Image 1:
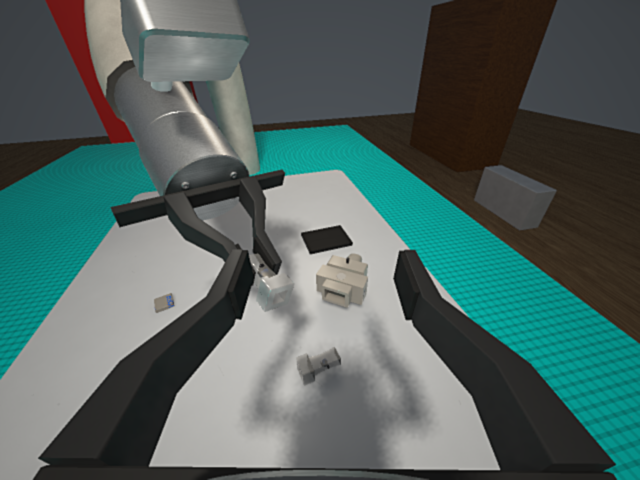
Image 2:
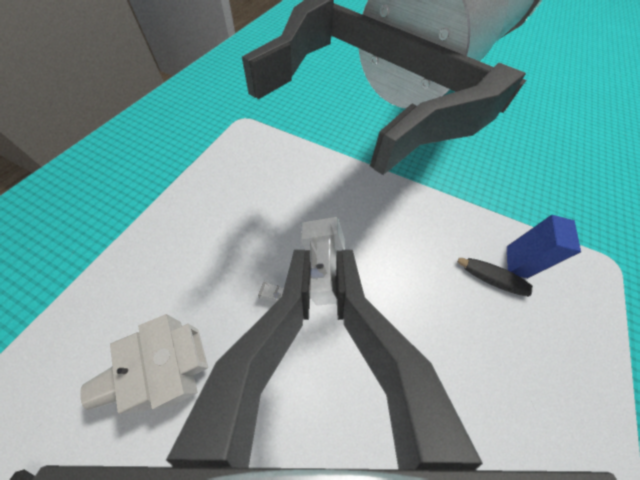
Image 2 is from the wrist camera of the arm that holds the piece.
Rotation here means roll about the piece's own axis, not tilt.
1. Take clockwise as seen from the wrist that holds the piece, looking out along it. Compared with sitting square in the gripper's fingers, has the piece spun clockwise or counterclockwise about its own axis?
counterclockwise

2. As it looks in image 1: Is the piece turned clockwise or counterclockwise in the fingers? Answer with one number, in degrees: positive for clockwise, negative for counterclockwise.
14

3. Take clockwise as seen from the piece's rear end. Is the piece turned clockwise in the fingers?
no
